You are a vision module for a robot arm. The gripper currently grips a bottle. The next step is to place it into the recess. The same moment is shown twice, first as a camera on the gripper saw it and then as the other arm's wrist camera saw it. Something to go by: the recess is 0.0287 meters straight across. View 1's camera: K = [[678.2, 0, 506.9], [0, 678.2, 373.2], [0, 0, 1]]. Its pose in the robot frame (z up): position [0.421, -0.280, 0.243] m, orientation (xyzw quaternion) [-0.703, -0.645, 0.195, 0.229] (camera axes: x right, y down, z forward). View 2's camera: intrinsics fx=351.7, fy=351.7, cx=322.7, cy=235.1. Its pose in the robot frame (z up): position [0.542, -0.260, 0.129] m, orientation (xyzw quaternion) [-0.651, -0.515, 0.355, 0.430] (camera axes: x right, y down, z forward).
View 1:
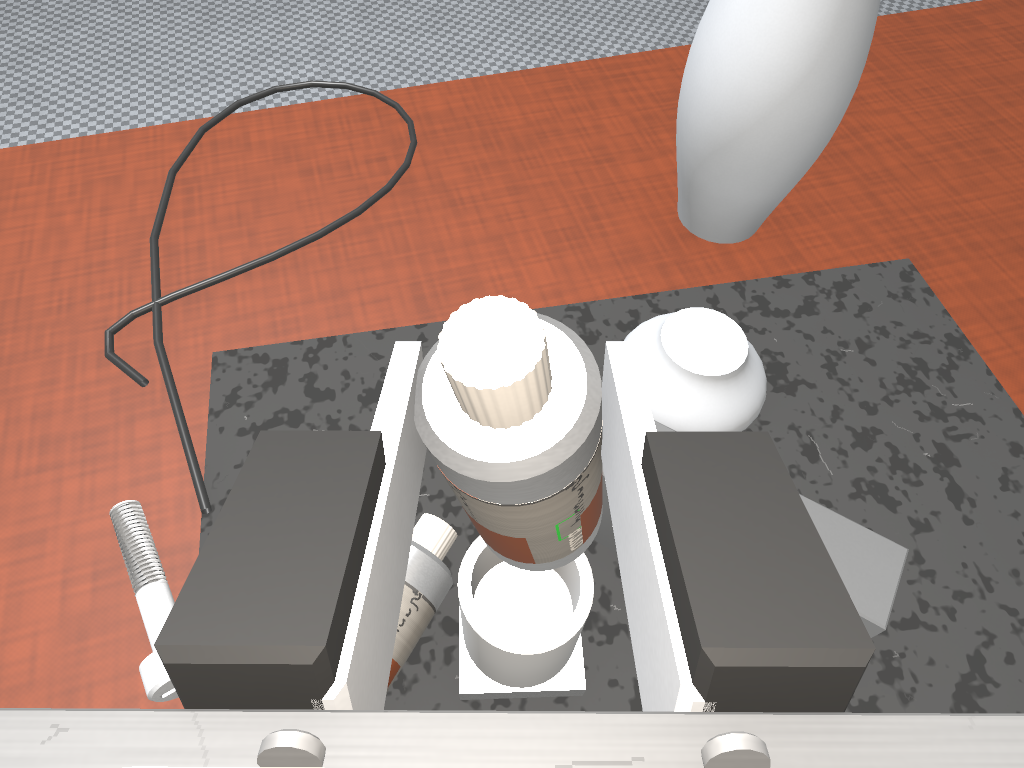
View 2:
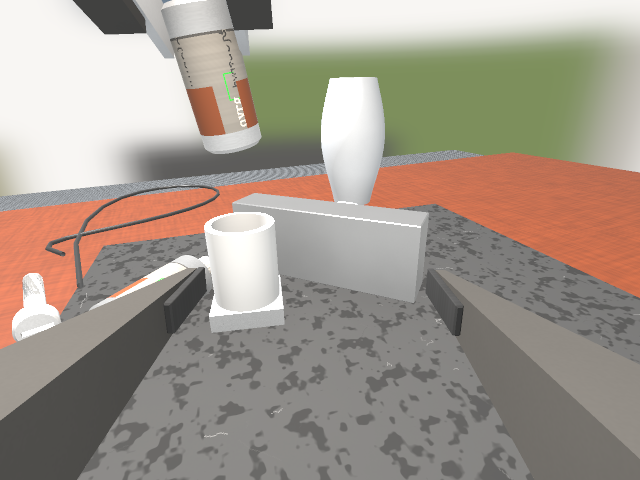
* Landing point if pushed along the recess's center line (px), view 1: (530, 568)
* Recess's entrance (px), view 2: (239, 222)
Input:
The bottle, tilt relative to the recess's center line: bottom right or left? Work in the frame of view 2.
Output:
Right
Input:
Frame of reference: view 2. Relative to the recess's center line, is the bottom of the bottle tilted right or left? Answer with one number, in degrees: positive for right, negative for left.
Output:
9
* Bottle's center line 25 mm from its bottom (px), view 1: (527, 469)
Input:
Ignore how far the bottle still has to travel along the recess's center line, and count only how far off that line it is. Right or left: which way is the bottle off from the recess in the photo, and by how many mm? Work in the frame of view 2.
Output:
Right, 1.7 mm
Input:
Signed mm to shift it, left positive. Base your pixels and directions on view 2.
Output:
1.7 mm
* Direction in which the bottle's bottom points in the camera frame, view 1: [0.12, 0.47, 0.88]
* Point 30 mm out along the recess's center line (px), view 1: (531, 539)
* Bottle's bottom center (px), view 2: (234, 146)
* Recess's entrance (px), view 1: (525, 582)
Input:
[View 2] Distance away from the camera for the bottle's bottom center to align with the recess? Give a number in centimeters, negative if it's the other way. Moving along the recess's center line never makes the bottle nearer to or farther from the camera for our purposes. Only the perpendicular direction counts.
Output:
-0.36
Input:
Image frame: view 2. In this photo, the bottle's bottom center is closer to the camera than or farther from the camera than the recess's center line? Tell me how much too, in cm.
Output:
0.36 cm farther
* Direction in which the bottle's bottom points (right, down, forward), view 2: [0.15, 0.86, 0.50]
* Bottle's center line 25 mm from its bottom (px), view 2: (219, 91)
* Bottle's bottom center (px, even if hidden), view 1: (539, 509)
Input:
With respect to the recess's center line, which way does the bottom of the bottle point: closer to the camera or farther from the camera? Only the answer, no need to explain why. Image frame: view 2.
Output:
Farther
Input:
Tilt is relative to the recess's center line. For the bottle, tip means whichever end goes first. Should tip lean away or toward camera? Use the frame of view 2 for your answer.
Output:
toward
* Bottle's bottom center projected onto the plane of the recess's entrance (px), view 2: (242, 219)
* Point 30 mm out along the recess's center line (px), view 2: (233, 164)
